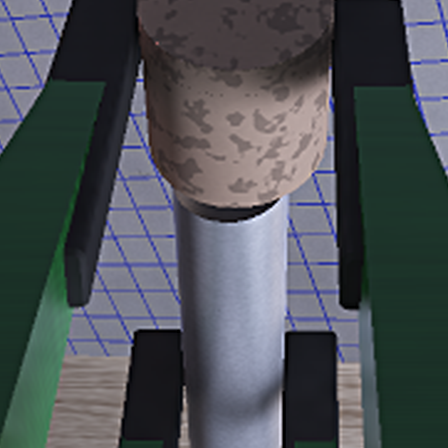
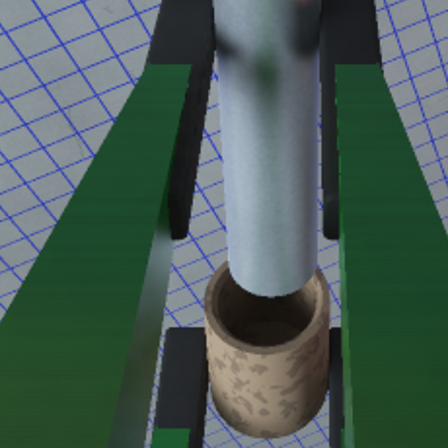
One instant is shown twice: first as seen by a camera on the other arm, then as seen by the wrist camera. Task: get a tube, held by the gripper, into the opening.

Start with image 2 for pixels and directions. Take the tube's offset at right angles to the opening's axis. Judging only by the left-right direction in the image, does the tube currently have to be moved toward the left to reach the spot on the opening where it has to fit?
Yes
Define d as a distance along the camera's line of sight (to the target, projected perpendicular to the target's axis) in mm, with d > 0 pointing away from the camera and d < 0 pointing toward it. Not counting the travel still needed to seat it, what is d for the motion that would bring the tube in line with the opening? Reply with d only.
-1
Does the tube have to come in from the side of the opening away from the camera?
Yes
